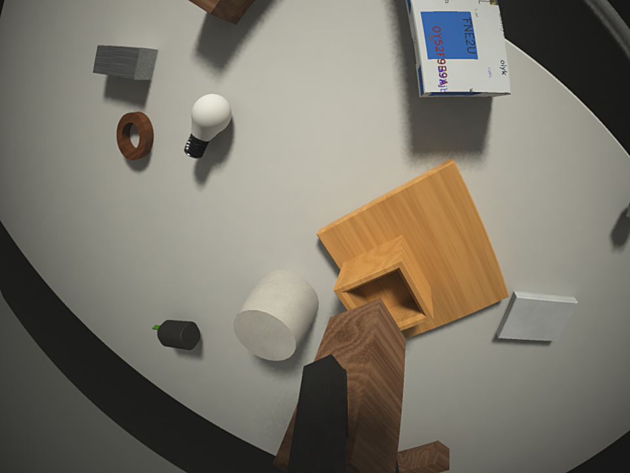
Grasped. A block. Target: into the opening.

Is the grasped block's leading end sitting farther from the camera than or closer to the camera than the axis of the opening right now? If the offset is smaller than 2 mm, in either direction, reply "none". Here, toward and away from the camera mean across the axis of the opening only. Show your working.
Tip at [368, 328], opening at [384, 305]
Gap along the axis ≈ 10.6 mm
Pushed straight in, it lands at [370, 315]
Its miss has a component of 11.9 px farther from the camera
Scale that way ≈ 1.46 px/mm
Offset = 11.9 / 1.46 = 8.2 mm
Final answer: farther
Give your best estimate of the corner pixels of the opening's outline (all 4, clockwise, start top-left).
[345, 294], [397, 272], [421, 315], [372, 333]
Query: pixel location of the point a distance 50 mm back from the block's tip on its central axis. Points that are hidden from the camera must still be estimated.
[351, 407]
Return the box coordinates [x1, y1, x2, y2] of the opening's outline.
[345, 272, 421, 333]
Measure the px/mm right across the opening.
1.9
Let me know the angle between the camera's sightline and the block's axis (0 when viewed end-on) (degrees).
41 degrees
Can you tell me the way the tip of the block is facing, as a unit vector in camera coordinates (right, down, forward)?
[0.25, -0.39, 0.89]
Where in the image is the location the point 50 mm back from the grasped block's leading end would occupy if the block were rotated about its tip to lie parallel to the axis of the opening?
[351, 407]
